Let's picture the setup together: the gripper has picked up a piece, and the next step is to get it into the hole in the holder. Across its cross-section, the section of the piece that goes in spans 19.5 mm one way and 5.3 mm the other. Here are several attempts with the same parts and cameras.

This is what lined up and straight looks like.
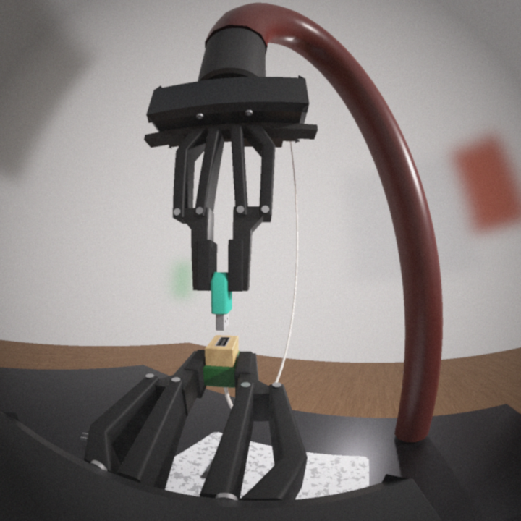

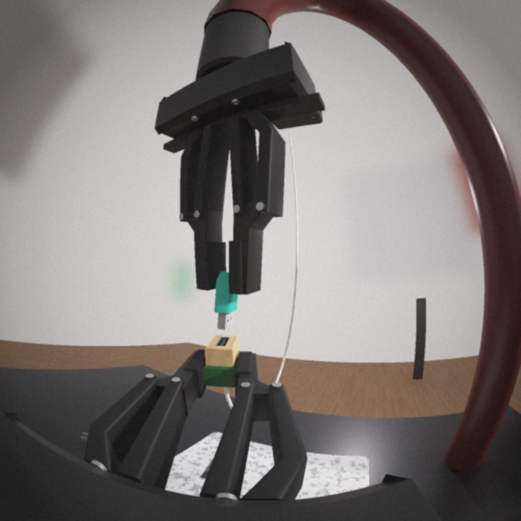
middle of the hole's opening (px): (223, 341)
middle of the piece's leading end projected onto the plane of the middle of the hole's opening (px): (225, 340)

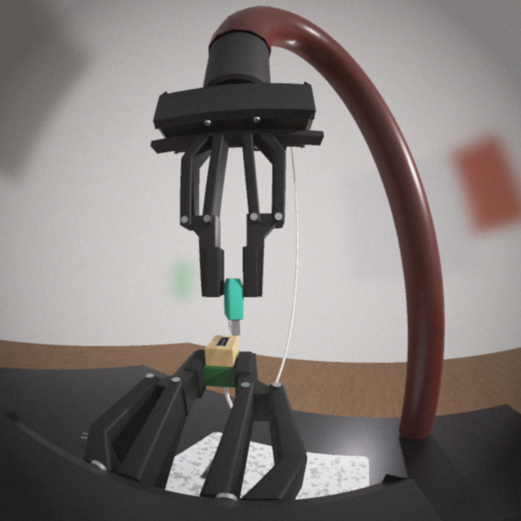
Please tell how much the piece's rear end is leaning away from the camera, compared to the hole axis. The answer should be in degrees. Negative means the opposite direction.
0
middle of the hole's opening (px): (223, 341)
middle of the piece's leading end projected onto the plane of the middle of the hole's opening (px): (234, 340)

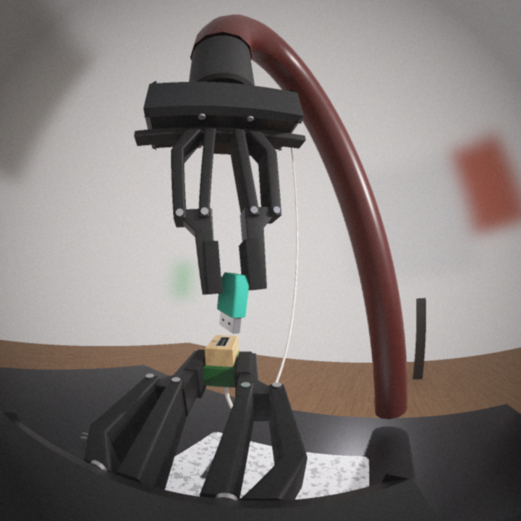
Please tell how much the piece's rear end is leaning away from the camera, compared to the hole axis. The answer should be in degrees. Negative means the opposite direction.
-4
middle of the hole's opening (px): (223, 341)
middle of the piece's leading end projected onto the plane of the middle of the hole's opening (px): (229, 342)
